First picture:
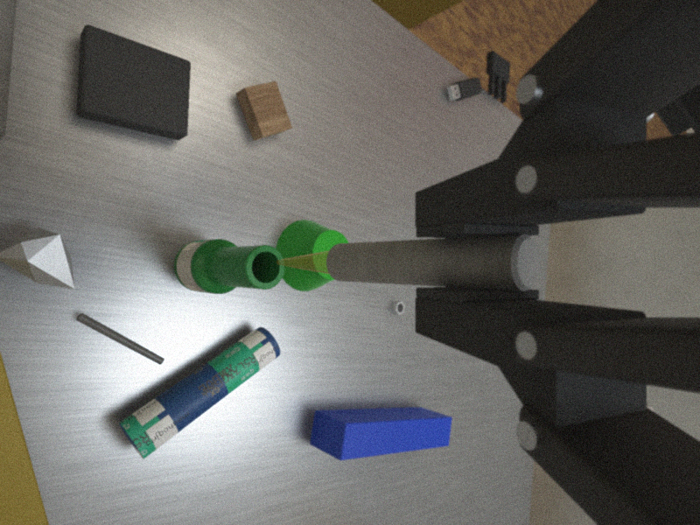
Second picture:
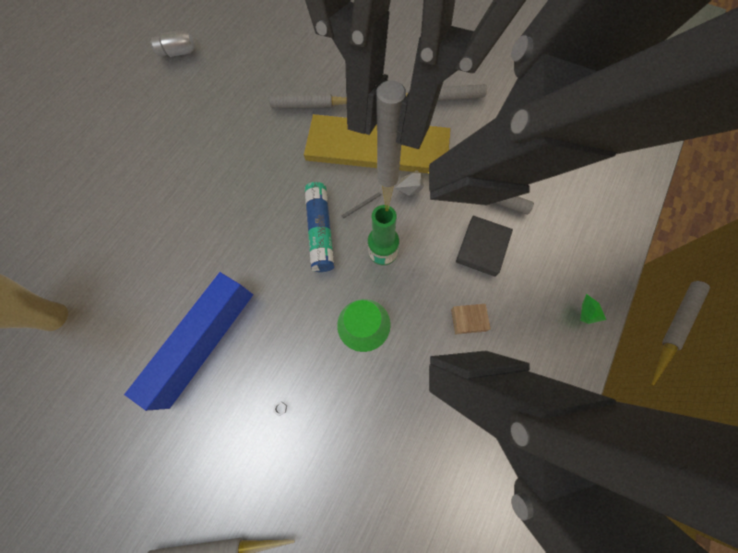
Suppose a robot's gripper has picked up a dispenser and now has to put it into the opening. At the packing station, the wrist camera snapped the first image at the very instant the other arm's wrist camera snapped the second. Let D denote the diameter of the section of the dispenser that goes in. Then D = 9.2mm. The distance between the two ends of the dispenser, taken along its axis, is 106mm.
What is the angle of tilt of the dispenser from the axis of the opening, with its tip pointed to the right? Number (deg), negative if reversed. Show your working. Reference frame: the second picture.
Tip at (386, 210)
50 mm back along its center line: (388, 167)
If it were straight, that would be at (388, 167)
The difference has a component of 0.1 px to the left
At about 1.69 px/mm, that's 0.1 / 1.69 = 0.1 mm
Its tail end leans asin(0.1 / 50) = 0° that way
Answer: 0
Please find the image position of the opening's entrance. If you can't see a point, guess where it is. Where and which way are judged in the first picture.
(266, 267)
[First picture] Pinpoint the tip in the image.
(278, 262)
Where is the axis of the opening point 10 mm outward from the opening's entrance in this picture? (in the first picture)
(278, 267)
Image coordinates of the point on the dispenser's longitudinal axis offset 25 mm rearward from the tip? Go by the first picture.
(315, 262)
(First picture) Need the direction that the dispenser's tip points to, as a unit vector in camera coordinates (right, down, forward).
[-0.67, 0.00, 0.75]
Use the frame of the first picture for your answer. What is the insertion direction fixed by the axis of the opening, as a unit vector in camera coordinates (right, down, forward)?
[-0.66, 0.00, 0.75]
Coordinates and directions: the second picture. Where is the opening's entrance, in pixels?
(384, 215)
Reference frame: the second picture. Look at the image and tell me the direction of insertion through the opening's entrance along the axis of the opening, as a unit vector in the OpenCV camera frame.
[0.01, 0.31, 0.95]
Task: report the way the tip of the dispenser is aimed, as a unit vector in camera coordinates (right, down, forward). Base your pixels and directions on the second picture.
[0.01, 0.31, 0.95]
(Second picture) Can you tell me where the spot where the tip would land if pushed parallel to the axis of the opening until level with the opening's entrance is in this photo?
(386, 216)
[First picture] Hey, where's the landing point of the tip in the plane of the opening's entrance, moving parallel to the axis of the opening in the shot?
(266, 262)
